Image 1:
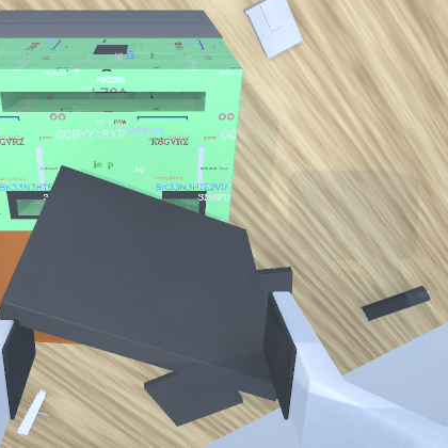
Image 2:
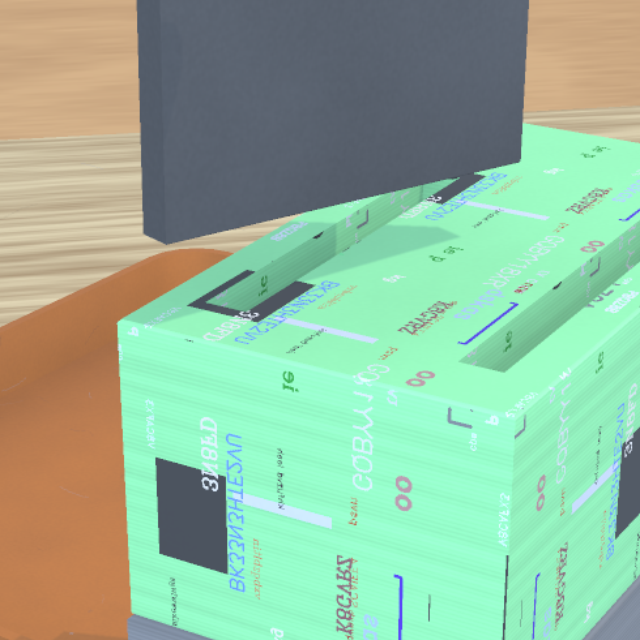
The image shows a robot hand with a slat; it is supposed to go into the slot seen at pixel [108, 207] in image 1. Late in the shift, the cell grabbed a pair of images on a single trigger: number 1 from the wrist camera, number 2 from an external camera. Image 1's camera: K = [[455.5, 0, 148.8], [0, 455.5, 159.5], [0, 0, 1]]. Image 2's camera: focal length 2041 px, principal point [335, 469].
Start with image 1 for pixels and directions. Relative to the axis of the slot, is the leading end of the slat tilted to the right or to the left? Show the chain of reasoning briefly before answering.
Leading end at [153, 204]
50 mm back along its center line: [147, 332]
If it were straight, that would be at [156, 330]
The difference has a component of 9.0 px to the left
At about 4.73 px/mm, that's 9.0 / 4.73 = 1.9 mm
Its tail end leans asin(1.9 / 50) = 2° that way, so its leading end points to the right
Final answer: Right

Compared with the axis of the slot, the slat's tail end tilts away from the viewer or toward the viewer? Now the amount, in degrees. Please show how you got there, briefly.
If it were straight, the slat would be seen about 32° from end-on
It's seen about 33° from end-on
Its tail end leans 33 - 32 = 1° away from the viewer, so its leading end points toward the viewer
Final answer: Away, 1 degree

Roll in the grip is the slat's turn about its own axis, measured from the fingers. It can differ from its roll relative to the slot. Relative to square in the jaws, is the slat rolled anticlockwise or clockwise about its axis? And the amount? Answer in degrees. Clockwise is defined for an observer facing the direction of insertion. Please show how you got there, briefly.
Across its leading end, its midline runs from [59, 171] to [242, 235]
Square in the fingers, that would run from [56, 202] to [252, 206]
So it's rolled about 21° clockwise
Final answer: Clockwise, 21 degrees

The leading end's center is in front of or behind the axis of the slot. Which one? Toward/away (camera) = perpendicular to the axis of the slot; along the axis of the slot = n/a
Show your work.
Image 1: leading end at [153, 204], slot at [108, 207]
Image 2: leading end at [342, 196], slot at [342, 235]
Let g be the gap along the axis, d the offset away from image 1's camera, and s the offset to the right in image 1
s ≈ 14.6 mm
In image 1 it looks -2.8 mm out along the axis: 0.54 g + 0.84 d - 0.07 s = -2.8
In image 2 it looks 5.1 mm out along the axis: 0.93 g + 0.2 d - 0.29 s = 5.1
Solving: g = 12.2 mm, d = -9.9 mm
Final answer: In front

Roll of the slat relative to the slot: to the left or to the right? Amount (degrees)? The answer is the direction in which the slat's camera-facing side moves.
Right, 21 degrees

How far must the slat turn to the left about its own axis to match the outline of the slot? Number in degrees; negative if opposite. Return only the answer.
21
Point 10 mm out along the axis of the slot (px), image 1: [105, 224]
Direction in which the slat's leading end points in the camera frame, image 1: [0.04, -0.46, 0.89]
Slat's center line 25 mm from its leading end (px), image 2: [345, 10]
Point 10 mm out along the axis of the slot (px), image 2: [342, 169]
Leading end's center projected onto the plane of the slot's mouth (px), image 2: [342, 281]
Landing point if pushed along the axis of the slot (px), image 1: [153, 184]
